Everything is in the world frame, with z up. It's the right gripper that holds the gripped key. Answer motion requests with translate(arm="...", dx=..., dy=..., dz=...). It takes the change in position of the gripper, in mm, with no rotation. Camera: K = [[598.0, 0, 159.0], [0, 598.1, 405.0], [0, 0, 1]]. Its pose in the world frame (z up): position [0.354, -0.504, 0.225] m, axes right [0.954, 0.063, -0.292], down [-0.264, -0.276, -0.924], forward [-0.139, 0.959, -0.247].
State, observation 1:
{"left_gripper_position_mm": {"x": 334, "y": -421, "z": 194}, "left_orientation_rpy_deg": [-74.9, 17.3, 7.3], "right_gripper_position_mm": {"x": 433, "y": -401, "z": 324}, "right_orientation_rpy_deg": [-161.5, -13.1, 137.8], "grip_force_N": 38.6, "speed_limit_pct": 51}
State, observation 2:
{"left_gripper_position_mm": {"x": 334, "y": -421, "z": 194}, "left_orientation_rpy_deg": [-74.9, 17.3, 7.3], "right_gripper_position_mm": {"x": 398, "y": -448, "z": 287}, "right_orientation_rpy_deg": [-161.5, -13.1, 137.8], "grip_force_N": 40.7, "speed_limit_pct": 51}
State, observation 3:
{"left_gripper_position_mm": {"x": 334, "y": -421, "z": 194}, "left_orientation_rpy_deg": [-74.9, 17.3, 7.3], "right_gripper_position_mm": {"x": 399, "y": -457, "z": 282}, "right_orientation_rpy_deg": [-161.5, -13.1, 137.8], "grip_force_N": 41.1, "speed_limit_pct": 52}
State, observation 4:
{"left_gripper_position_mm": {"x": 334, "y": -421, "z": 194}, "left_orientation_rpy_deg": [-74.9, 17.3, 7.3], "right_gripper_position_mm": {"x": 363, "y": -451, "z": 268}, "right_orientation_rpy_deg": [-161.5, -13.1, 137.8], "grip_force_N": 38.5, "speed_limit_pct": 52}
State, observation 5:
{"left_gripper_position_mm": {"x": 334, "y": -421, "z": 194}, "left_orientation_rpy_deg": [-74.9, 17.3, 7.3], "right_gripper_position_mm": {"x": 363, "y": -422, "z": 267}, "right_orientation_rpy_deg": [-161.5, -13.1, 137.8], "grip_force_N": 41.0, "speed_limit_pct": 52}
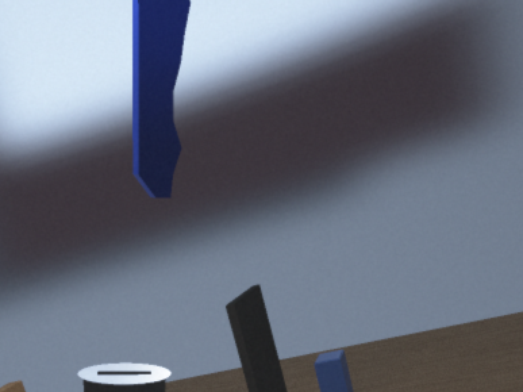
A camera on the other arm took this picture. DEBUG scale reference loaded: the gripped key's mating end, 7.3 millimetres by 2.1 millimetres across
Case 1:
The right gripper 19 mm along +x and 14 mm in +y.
translate(arm="right", dx=19, dy=14, dz=0)
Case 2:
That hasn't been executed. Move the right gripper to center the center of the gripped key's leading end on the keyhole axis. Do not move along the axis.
translate(arm="right", dx=-5, dy=-4, dz=1)
